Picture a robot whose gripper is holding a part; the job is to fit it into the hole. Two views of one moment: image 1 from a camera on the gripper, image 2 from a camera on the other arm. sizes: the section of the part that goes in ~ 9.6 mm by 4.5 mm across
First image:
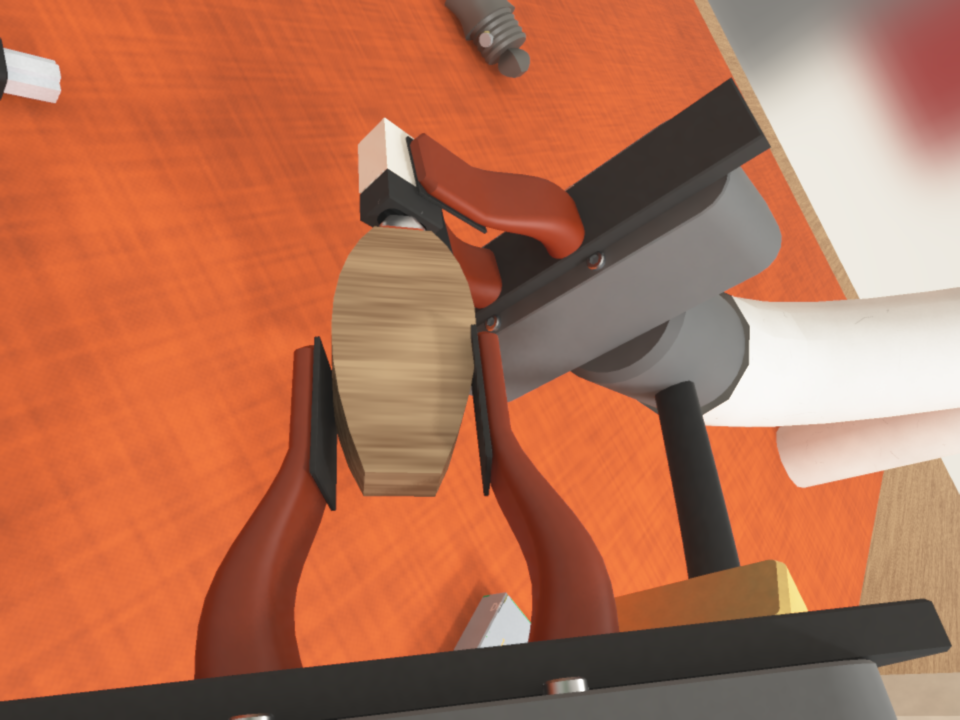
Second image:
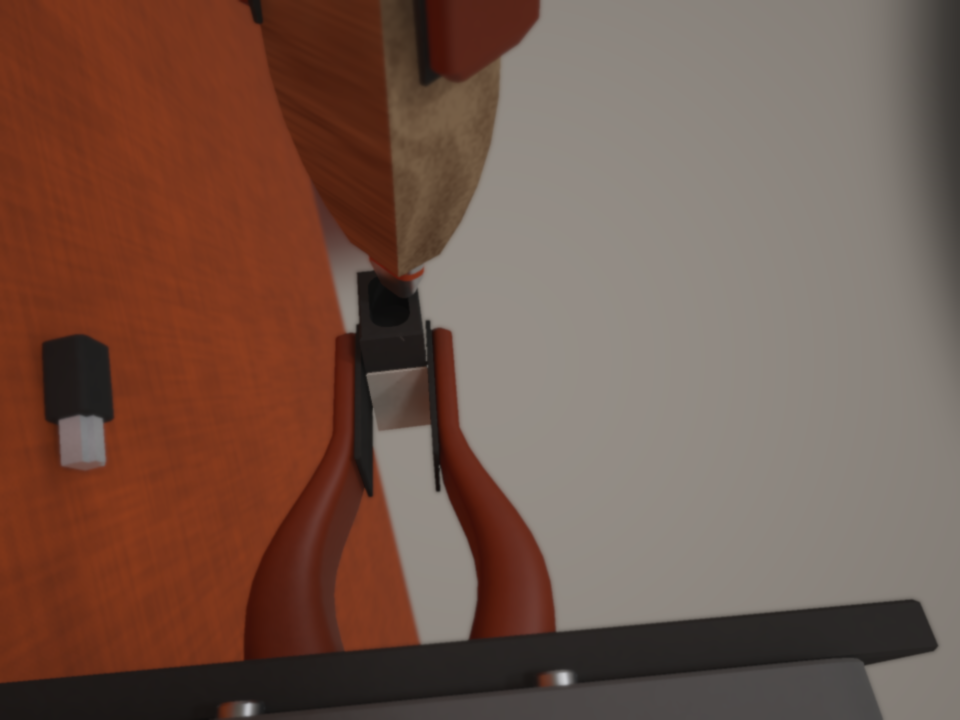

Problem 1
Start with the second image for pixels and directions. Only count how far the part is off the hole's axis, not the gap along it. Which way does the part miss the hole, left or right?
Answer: right
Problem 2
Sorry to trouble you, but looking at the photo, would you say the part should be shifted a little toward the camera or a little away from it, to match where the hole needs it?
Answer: toward
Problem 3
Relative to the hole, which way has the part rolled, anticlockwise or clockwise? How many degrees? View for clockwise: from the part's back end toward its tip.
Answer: Anticlockwise, 36°
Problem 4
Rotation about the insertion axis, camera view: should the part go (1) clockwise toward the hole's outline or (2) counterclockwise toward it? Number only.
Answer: 1
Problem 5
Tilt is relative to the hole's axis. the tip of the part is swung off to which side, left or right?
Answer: left
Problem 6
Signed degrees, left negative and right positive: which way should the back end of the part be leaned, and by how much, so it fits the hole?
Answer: -2°
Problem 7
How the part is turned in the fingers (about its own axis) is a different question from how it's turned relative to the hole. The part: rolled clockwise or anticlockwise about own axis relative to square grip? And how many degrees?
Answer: Clockwise, 10°
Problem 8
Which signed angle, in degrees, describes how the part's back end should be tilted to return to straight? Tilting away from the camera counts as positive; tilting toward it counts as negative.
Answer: -6°
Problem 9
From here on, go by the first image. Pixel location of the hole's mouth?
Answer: (402, 225)
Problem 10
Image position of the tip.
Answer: (401, 221)
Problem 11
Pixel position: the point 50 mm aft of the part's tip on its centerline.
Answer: (401, 436)
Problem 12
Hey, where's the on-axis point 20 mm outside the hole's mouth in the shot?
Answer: (408, 303)
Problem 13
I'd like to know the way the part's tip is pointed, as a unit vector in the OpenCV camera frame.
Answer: [-0.07, -0.79, 0.61]
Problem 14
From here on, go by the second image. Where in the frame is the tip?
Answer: (397, 286)
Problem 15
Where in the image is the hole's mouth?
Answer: (388, 299)
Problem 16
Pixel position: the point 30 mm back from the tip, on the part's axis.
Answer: (381, 81)
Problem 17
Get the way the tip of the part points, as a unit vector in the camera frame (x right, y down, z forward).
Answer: [-0.03, 0.71, 0.70]
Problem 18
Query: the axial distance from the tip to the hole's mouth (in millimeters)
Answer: 1.0 mm
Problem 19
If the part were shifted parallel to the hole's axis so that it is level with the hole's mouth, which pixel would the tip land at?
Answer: (398, 291)
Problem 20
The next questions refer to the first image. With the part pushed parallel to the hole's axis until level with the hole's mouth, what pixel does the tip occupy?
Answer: (401, 217)
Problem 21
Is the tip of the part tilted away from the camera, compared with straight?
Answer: Yes
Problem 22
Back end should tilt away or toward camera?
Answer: away
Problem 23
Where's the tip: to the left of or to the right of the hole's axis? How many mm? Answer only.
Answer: Left, 0.1 mm
